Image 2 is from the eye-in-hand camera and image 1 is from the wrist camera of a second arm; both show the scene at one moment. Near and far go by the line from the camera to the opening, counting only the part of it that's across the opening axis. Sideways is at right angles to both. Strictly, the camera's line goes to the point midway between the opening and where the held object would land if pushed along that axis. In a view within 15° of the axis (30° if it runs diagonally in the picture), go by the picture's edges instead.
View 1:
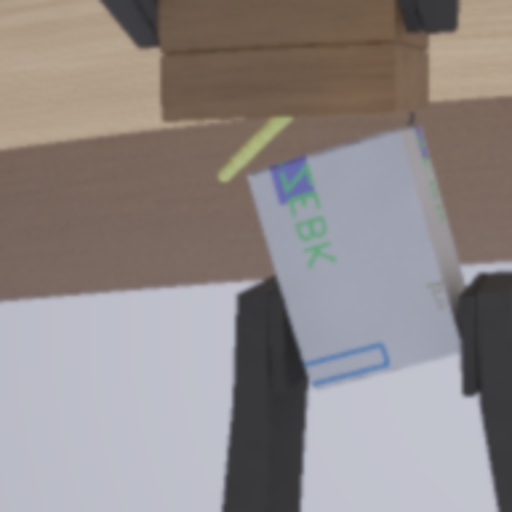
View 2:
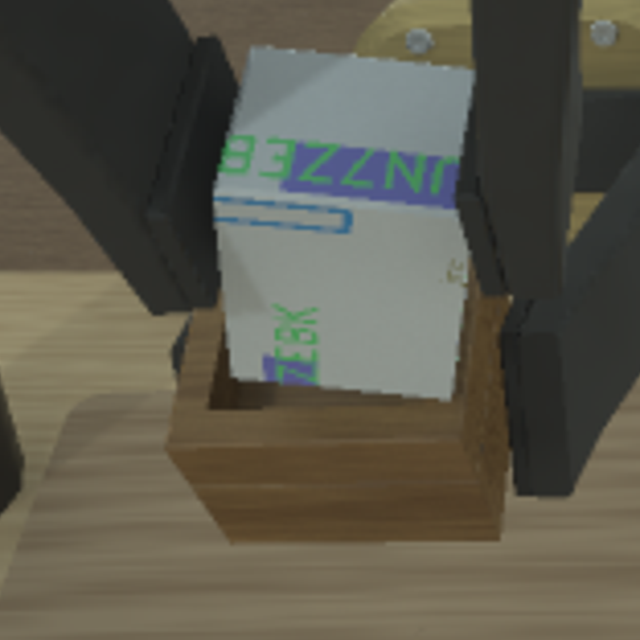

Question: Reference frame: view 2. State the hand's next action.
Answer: Tilt the gripped workpiece's back end 13° left and 7° away from the camera, pivoting on its leading end. Move the gripped workpiece 3.3 mm left and 4.0 mm away from the camera. Then slide it straight in.
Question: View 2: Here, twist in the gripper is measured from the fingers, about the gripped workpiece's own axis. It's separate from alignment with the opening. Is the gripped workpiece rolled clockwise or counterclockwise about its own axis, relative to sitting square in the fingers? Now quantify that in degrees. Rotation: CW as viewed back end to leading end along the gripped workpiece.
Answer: 0°
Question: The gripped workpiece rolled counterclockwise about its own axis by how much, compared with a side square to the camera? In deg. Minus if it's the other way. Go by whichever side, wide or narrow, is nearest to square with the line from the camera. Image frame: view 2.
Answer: -7
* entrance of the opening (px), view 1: x=302, y=115
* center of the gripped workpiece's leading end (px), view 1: x=336, y=147
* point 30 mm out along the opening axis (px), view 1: x=309, y=305
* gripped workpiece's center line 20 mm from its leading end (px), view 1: x=371, y=268
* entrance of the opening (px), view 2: x=326, y=332
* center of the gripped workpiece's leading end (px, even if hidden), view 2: x=352, y=320
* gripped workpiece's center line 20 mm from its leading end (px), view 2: x=354, y=217
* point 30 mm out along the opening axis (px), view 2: x=253, y=174
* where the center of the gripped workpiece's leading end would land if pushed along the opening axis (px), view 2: x=363, y=345
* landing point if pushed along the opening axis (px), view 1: x=335, y=114
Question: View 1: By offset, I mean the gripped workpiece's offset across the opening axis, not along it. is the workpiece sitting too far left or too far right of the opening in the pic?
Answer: too far right
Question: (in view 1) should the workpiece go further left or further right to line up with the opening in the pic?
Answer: further left
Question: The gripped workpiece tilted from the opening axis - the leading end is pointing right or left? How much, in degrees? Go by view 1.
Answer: 14° left
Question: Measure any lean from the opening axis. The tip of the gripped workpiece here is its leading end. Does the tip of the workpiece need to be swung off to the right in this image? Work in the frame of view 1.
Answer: Yes.
